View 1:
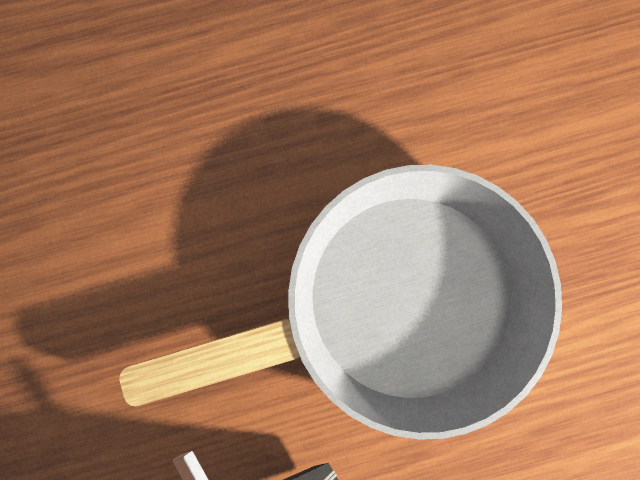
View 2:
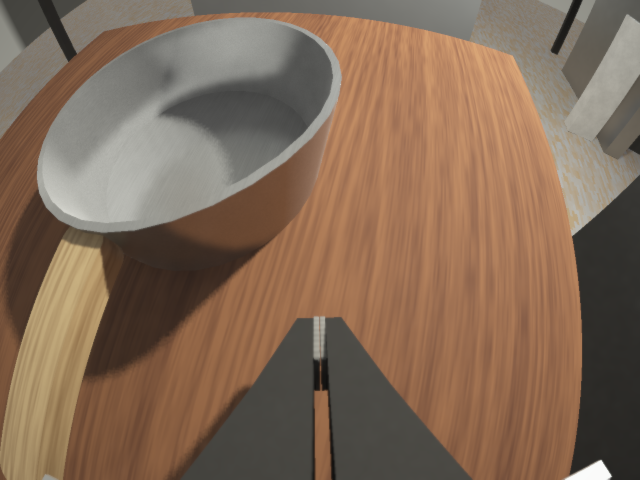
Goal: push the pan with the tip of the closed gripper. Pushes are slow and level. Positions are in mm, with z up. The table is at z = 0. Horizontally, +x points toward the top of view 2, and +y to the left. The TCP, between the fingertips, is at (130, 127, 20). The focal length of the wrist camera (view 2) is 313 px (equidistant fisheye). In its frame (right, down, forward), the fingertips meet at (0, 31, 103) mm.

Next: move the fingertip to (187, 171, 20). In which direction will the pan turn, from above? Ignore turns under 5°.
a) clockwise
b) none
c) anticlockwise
b

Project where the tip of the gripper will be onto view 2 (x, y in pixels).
(219, 194)

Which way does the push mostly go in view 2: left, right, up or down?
up

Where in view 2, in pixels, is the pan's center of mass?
(188, 146)

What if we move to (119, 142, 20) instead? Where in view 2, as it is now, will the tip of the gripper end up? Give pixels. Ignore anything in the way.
(274, 362)
